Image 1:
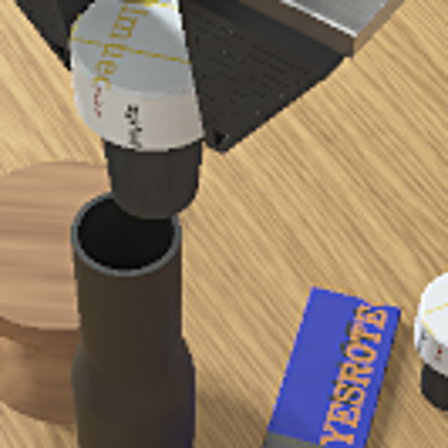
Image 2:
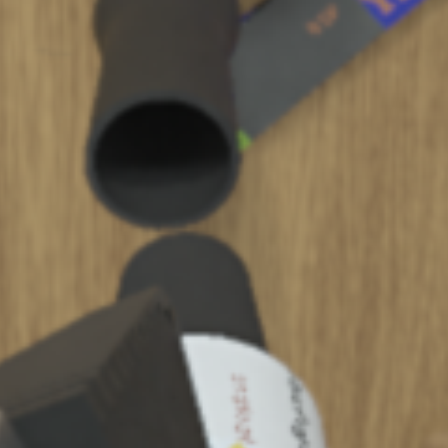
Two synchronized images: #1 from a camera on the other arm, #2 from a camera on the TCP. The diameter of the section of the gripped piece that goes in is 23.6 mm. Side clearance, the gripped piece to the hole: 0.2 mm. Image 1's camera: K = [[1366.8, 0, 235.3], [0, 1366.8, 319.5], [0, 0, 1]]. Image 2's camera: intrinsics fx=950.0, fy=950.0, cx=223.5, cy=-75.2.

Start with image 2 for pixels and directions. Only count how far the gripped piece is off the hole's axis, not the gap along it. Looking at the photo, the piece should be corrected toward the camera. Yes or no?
Yes

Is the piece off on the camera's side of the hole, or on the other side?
the other side

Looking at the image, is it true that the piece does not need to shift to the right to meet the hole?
Yes

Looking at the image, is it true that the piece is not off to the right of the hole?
No
